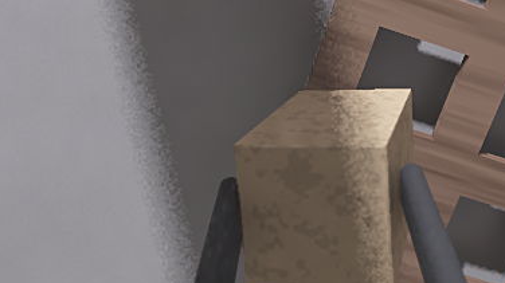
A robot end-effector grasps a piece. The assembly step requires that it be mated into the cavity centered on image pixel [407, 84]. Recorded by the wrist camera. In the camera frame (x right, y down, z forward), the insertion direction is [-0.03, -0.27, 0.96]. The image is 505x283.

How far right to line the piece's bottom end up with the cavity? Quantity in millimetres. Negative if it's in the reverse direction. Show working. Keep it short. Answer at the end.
Leading end at (357, 144), cavity at (407, 84)
Gap along the axis ≈ 41.3 mm
Pushed straight in, it lands at (346, 90)
Its miss has a component of 59.4 px left
Scale that way ≈ 3.41 px/mm
Offset = 59.4 / 3.41 = 17.4 mm
Answer: 17.4
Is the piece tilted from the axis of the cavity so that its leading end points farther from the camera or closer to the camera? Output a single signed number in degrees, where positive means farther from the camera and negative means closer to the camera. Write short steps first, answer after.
Leading end at (357, 144)
30 mm back along its center line: (332, 186)
If it were straight, that would be at (369, 203)
The difference has a component of 25.1 px closer to the camera
At about 4.72 px/mm, that's 25.1 / 4.72 = 5.3 mm
Its back end leans asin(5.3 / 30) = 10° that way, so its leading end points farther from the camera
Answer: 10
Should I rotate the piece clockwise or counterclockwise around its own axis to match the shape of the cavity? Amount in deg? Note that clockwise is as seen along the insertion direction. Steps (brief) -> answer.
Across its leading end, its midline runs from (303, 144) to (413, 144)
Matched to the cavity, that would run from (306, 123) to (410, 165)
So it's rolled about 23° counterclockwise
Answer: 23 degrees clockwise
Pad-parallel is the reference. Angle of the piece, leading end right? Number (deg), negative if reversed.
13
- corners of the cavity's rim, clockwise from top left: (379, 26), (469, 55), (434, 141), (346, 113)
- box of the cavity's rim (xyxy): [346, 26, 469, 141]
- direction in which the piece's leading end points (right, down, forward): [0.22, -0.16, 0.96]
